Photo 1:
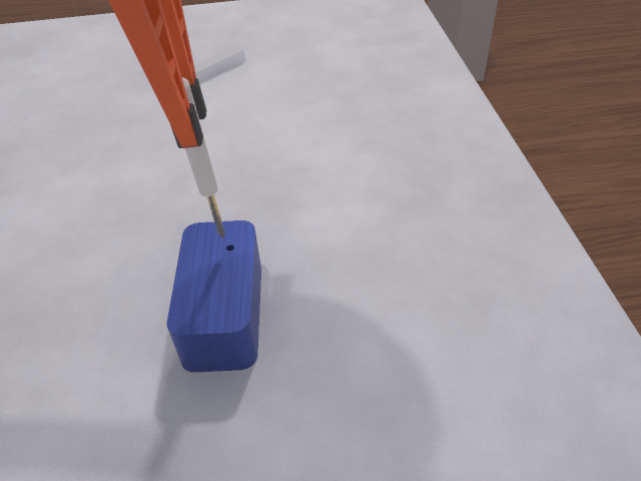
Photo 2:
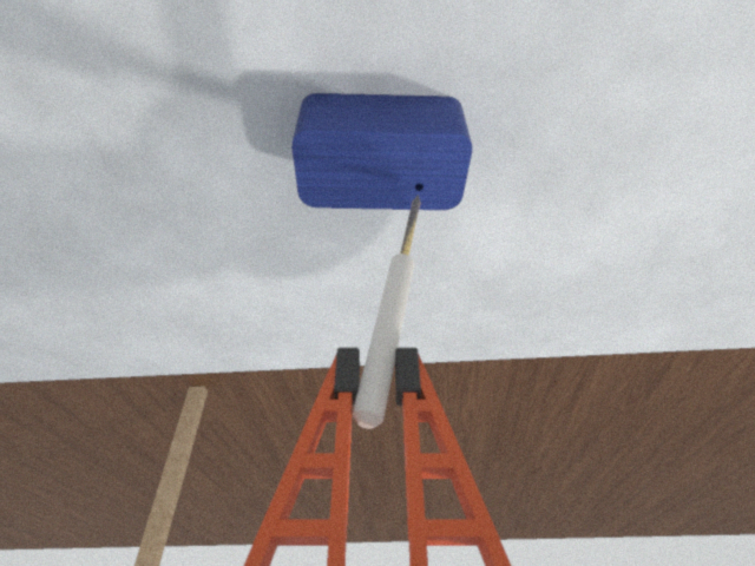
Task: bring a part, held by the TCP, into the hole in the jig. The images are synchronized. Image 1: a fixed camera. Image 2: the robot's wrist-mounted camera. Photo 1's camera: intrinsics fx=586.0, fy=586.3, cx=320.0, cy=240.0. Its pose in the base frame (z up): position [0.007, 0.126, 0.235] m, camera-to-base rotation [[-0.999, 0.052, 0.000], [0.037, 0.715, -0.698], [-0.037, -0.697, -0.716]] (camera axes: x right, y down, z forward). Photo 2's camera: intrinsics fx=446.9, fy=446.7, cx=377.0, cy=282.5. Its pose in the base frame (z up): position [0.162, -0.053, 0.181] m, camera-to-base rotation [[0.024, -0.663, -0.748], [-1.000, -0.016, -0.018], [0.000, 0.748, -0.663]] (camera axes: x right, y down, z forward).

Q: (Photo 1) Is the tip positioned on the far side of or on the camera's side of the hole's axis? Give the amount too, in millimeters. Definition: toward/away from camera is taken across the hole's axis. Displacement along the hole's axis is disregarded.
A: 1 mm to the camera's side

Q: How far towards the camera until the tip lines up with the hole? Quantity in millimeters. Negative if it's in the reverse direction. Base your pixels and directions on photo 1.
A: -1

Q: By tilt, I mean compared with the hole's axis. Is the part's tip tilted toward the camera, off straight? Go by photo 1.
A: No.

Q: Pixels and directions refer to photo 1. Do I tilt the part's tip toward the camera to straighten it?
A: Yes.

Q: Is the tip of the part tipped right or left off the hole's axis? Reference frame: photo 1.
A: Right

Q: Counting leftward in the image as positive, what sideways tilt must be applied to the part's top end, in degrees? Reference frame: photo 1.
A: -2.3°

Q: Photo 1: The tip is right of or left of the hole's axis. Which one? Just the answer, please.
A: Left

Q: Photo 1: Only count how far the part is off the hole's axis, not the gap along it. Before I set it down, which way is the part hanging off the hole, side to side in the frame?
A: Left

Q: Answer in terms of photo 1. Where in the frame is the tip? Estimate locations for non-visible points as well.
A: (223, 238)

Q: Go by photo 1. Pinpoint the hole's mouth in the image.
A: (230, 247)

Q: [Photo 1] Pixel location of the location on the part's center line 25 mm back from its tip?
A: (213, 207)

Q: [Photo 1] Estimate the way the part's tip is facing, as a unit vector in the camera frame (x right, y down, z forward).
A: [0.03, 0.54, 0.84]

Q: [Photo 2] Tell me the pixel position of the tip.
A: (417, 195)

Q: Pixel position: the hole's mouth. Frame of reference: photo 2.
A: (419, 187)

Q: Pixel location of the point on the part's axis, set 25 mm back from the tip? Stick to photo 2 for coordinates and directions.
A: (408, 236)

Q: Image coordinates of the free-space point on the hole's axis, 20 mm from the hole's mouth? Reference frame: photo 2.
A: (422, 219)

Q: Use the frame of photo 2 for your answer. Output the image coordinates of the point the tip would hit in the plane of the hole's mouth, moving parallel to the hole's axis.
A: (416, 183)

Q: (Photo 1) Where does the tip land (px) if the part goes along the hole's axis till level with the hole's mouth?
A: (225, 249)

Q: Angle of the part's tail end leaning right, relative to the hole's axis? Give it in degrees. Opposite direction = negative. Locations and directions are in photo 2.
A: -11.1

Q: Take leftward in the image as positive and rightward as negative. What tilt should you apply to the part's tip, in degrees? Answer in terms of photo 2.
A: 11.1°
